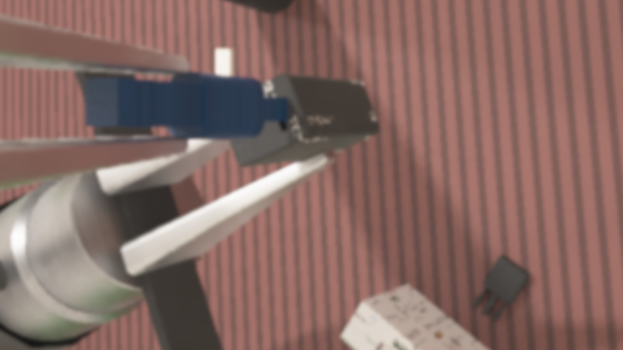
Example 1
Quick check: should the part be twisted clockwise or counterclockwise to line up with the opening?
counterclockwise
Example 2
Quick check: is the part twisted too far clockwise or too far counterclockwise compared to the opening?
clockwise
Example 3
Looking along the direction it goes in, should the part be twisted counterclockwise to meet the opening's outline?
Yes.
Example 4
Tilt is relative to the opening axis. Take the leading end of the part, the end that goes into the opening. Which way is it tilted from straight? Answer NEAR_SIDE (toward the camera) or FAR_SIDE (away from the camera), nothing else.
NEAR_SIDE
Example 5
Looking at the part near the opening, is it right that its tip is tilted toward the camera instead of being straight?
Yes
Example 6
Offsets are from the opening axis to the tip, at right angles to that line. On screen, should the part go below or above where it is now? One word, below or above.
below
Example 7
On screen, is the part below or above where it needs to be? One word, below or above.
above
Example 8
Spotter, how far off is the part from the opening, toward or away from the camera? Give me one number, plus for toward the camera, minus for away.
+2 mm
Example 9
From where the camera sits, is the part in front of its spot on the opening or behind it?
in front
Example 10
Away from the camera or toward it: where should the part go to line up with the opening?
Away from it
